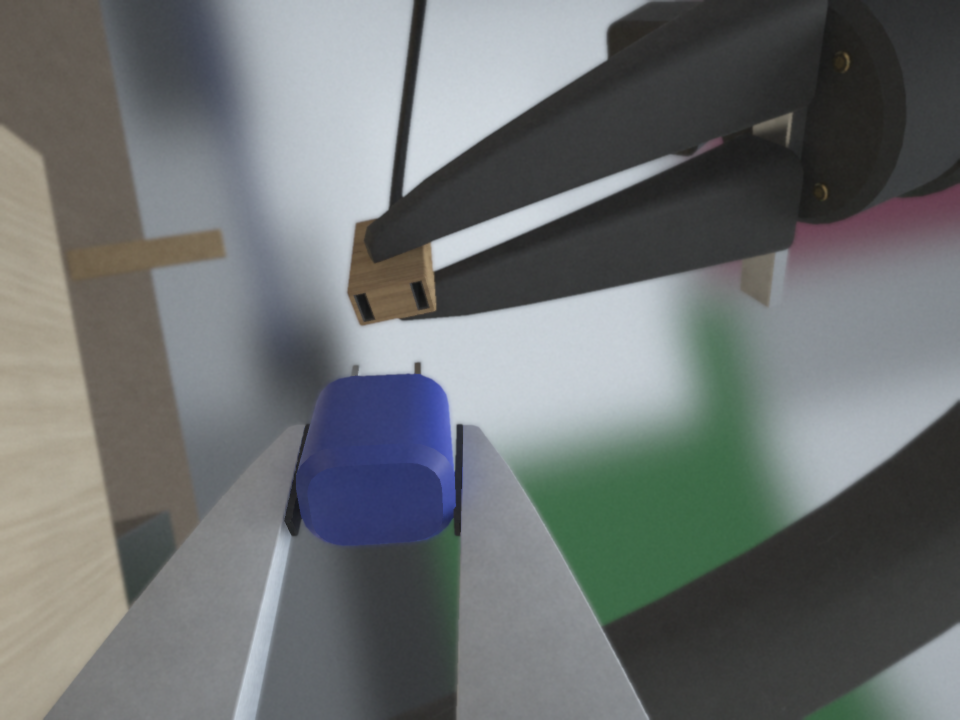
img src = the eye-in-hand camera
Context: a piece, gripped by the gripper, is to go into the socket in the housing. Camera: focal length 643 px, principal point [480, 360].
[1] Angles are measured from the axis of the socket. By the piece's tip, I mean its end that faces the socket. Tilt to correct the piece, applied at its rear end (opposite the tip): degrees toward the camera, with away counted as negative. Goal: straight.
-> -11.4°
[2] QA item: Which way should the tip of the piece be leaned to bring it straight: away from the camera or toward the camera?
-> The tip should be leaned 11.4° toward the camera.
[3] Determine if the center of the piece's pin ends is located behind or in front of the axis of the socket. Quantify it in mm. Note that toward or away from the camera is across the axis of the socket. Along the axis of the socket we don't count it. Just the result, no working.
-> 7.5 mm behind
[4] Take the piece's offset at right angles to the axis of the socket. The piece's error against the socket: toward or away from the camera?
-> Away
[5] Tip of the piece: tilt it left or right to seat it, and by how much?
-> Left by 1.7°
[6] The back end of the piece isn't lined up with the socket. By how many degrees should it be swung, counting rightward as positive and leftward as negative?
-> +1.7°
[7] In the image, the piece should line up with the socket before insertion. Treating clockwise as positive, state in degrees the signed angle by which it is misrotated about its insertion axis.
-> +11.4°
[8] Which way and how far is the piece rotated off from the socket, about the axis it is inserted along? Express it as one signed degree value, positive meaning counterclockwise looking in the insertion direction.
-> -11.4°
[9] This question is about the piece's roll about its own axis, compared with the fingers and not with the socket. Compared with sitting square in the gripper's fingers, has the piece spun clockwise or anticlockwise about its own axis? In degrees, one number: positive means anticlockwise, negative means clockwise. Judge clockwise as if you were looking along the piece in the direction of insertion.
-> 0.6
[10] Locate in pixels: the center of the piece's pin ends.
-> [388, 375]
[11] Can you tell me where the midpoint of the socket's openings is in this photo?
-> [392, 301]
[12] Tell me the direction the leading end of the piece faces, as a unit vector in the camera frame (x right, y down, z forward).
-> [-0.08, -0.46, 0.88]
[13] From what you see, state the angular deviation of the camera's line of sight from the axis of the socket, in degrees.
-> 34.0
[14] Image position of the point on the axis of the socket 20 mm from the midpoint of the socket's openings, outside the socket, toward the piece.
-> [390, 358]
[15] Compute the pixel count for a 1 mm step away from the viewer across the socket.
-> 3.7
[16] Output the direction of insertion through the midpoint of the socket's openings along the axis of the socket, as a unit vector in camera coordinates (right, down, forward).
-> [-0.09, -0.63, 0.77]
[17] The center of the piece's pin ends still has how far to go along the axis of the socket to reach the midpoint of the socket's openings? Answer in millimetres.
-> 16.6 mm
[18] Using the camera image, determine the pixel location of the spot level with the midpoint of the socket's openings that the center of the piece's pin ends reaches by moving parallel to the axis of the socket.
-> [389, 328]
